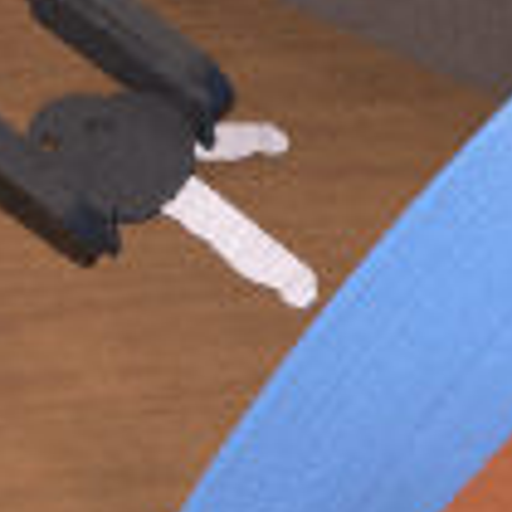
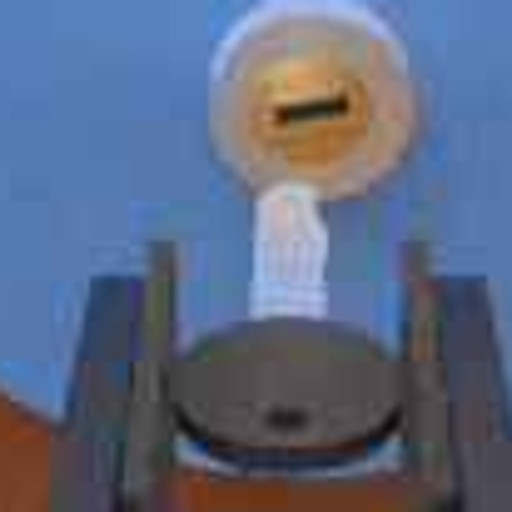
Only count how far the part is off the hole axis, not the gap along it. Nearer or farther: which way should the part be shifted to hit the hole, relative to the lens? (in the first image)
Nearer

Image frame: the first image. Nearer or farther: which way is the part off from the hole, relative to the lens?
Farther

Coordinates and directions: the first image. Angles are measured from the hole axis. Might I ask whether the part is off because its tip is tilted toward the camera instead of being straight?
Yes

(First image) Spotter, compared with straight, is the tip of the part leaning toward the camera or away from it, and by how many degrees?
Toward the camera, 2°
